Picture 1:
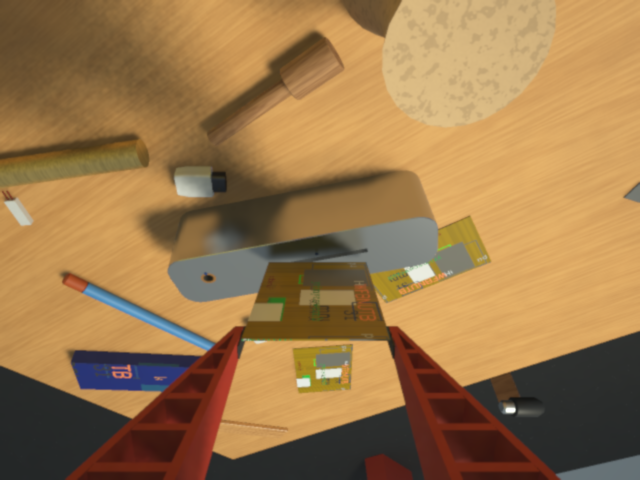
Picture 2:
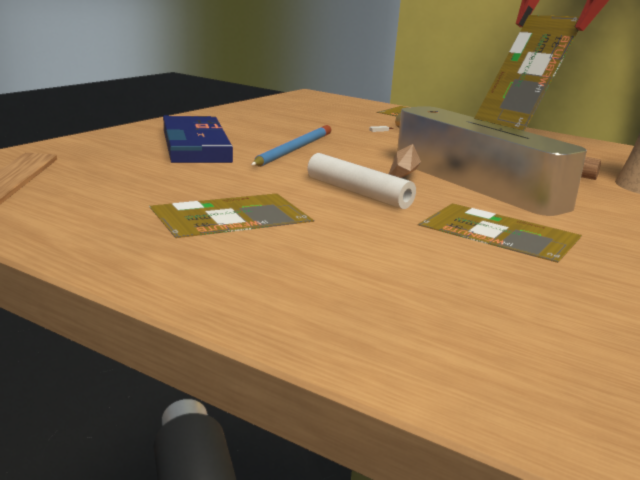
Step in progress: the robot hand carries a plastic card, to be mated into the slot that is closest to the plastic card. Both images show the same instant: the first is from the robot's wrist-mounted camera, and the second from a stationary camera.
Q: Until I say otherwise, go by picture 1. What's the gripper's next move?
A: Swing the plastic card's tail end 29° farther from the camera, pivoting on its tip. Roll it 12° counterclockwise, as seen from its tail end. Move the plastic card 0.8 mm farther from the camera. Then push it straight in.

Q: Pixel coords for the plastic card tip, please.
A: (317, 262)

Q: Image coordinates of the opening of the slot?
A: (318, 258)

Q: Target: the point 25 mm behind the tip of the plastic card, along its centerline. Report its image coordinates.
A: (317, 279)

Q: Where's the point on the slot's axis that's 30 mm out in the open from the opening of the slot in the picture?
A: (321, 301)

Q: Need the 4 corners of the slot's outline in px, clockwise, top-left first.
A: (268, 265), (367, 248), (368, 252), (270, 269)

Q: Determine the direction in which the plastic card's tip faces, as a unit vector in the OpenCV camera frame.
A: [0.00, -0.28, 0.96]

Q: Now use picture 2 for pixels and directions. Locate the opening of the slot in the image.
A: (496, 129)

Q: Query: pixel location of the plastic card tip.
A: (498, 124)

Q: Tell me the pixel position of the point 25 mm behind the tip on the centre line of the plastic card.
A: (514, 93)

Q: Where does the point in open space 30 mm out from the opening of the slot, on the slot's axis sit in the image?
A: (503, 87)

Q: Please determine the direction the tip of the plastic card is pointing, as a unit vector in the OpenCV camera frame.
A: [-0.46, 0.88, 0.07]

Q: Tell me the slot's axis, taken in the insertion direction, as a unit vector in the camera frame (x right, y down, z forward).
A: [-0.07, 0.93, 0.37]

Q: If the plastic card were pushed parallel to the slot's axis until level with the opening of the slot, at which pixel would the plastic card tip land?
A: (497, 129)

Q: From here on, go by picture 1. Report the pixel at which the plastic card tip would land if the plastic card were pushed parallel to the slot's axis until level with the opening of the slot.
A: (317, 257)
